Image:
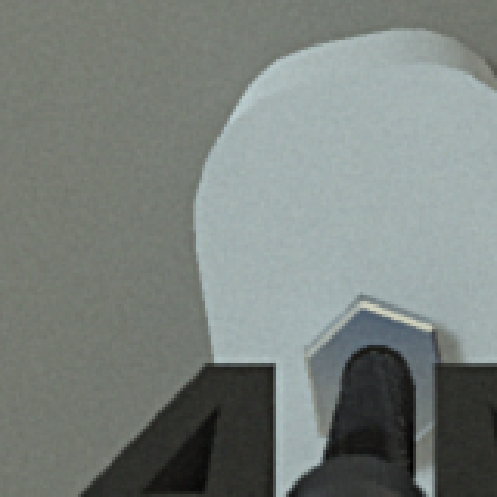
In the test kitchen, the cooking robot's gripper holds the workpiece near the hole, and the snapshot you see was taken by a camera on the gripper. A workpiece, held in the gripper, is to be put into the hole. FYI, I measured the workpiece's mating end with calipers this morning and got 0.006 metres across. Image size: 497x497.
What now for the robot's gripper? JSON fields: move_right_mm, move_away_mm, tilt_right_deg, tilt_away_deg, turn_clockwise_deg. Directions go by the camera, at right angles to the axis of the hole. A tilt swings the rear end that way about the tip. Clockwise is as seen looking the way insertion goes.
{"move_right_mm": -0.1, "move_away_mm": 5.7, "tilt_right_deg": 2, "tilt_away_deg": 7, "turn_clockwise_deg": 0}
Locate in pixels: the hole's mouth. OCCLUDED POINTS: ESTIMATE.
(376, 383)
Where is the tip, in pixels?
(378, 394)
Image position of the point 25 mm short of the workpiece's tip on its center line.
(365, 486)
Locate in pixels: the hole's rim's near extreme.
(376, 344)
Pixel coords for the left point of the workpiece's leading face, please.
(340, 394)
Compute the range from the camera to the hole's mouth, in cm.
15.1 cm
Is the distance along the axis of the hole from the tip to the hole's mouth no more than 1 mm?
No
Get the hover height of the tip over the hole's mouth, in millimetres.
20.5 mm
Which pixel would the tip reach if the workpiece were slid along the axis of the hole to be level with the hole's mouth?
(377, 314)
